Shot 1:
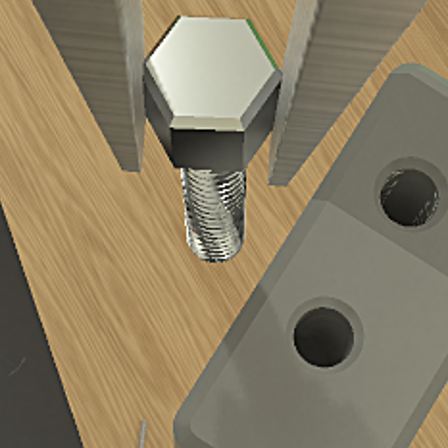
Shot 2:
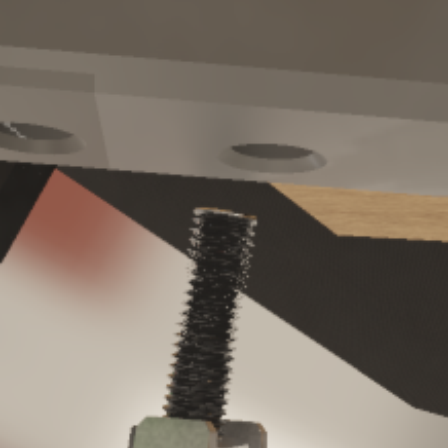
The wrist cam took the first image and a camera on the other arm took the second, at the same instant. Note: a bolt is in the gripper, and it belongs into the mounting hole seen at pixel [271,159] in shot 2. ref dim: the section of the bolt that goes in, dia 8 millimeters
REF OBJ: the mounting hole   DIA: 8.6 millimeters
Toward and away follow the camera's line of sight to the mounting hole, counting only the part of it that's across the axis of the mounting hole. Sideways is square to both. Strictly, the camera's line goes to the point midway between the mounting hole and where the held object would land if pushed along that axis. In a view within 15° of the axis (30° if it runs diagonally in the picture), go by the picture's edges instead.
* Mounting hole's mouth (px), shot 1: (325, 335)
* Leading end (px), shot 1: (216, 237)
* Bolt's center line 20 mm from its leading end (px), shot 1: (213, 154)
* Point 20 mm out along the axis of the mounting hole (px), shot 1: (354, 295)
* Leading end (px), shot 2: (225, 213)
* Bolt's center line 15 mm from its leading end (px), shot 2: (206, 335)
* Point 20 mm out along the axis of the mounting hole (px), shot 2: (258, 360)
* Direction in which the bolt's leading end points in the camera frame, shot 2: [0.16, -0.99, 0.01]
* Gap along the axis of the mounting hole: 1.7 mm
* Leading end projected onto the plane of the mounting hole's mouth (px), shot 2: (226, 199)
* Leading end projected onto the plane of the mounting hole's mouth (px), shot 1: (215, 241)
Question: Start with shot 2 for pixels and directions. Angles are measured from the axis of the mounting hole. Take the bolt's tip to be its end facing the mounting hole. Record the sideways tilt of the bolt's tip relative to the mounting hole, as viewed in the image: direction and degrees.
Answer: Right, 5°
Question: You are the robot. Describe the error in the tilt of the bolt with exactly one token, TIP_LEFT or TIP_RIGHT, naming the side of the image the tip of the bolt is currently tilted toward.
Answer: TIP_RIGHT
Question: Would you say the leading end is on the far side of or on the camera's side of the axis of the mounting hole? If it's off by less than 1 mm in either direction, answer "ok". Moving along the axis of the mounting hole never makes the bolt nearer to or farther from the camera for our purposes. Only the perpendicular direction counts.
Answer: Far side
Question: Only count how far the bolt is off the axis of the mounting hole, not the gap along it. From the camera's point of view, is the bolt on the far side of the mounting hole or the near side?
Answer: The far side
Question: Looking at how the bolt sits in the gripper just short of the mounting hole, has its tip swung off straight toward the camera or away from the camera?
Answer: Its tip has swung 7° toward the camera.
